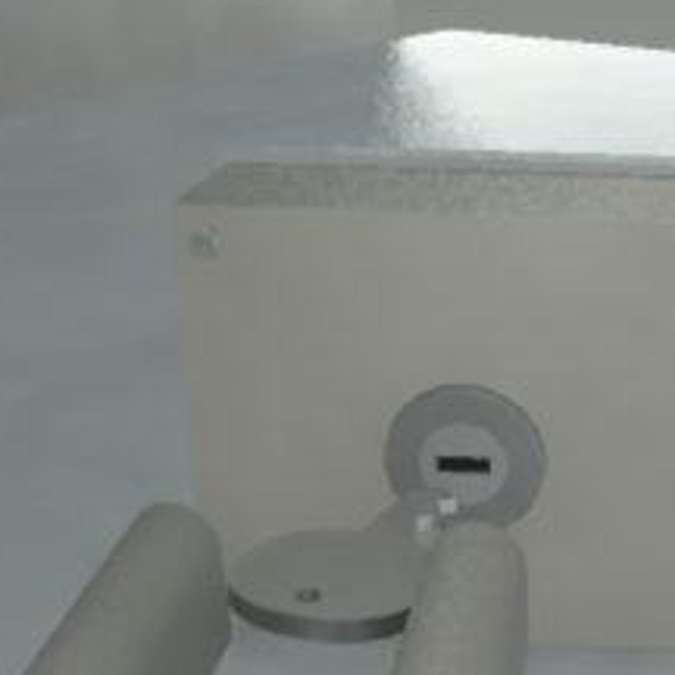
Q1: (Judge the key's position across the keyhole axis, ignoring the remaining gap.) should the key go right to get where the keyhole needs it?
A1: yes
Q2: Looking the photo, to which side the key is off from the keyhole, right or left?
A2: Left
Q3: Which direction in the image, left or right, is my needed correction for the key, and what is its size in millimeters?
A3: Right, 1.7 mm
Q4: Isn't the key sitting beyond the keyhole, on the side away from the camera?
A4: Yes
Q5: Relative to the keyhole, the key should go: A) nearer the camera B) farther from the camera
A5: A
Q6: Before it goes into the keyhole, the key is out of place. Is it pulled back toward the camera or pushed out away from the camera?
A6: Pushed out
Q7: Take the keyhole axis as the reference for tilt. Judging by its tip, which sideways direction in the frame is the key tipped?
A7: Right
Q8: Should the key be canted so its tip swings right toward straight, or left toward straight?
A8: Left
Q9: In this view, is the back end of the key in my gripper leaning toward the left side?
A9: Yes
